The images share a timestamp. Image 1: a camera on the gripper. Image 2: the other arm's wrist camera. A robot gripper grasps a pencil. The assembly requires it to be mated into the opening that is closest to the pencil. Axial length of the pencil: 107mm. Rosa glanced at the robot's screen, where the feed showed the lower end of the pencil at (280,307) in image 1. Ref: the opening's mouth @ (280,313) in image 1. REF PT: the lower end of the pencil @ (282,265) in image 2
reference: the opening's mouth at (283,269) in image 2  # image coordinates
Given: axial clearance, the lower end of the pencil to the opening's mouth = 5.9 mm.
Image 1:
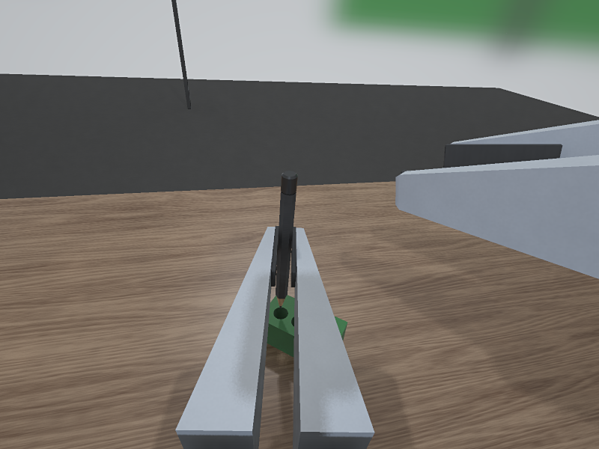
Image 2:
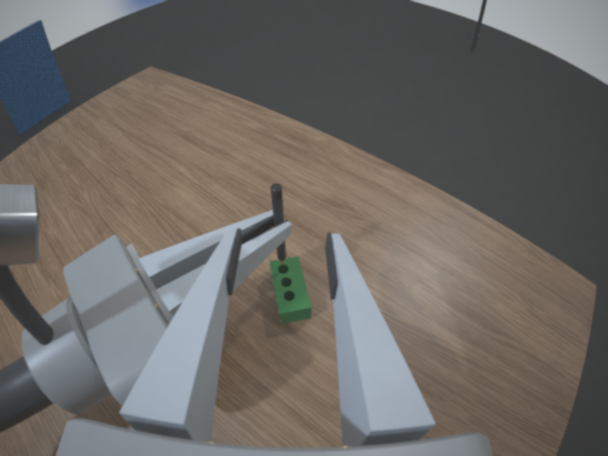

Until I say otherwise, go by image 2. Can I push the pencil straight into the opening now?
Yes. It's lined up and straight, so guide it straight in.
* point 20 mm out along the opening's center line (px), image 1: (281,294)
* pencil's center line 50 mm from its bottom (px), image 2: (280,234)
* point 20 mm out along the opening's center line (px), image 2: (282,257)
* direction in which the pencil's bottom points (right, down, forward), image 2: [0.00, 0.60, 0.80]
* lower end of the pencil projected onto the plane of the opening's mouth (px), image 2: (283,268)
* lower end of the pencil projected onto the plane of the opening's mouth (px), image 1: (280,313)
